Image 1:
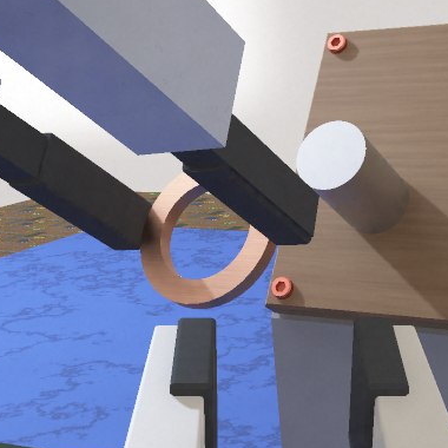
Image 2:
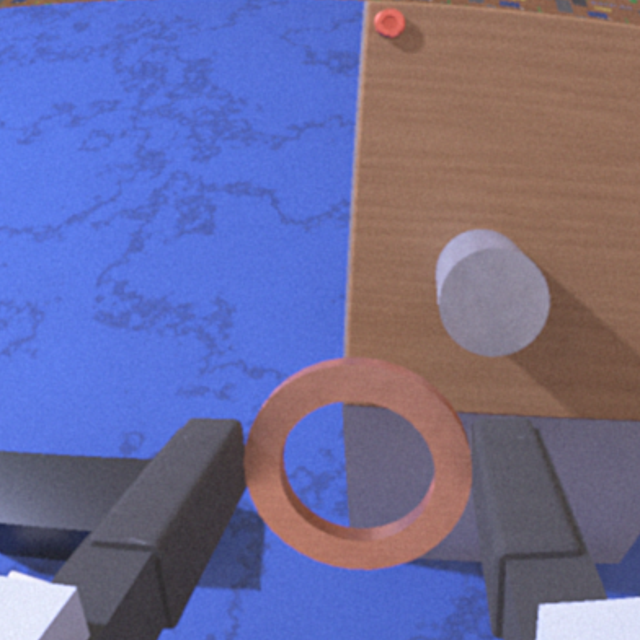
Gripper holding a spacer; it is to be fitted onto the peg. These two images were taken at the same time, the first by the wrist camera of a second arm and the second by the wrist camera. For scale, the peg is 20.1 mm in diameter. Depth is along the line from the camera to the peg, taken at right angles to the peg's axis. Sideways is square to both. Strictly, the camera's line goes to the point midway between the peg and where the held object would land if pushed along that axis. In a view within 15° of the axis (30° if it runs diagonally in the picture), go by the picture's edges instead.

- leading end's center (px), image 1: (213, 235)
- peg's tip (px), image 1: (330, 154)
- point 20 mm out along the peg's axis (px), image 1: (296, 120)
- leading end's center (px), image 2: (358, 463)
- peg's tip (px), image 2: (494, 303)
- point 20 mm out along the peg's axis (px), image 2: (507, 329)
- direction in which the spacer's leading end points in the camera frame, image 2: [0.01, -0.21, 0.98]
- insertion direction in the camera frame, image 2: [0.00, -0.21, 0.98]
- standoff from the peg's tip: 11.0 mm
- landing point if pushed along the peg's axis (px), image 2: (363, 439)
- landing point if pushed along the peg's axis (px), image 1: (234, 250)
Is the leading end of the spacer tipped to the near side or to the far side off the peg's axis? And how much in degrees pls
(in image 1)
0°
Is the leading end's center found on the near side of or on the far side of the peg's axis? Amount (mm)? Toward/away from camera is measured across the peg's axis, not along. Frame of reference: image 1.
3.3 mm to the far side
